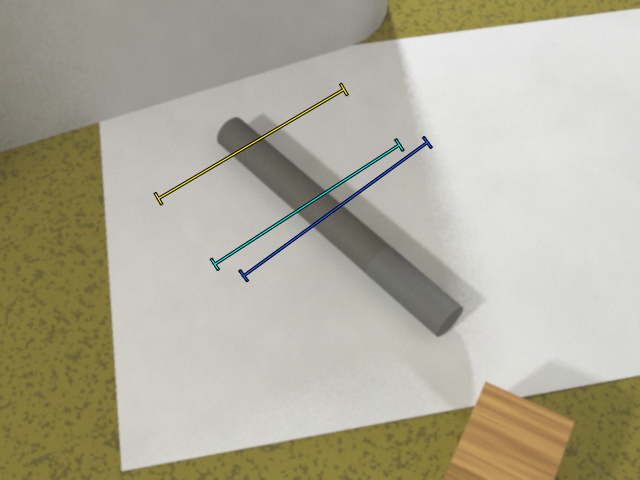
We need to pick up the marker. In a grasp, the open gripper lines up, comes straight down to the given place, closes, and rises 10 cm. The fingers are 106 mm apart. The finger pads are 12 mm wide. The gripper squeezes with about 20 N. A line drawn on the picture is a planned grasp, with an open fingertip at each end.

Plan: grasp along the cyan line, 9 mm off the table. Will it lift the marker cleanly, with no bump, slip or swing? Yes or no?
Yes

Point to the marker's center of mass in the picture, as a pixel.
[332, 219]
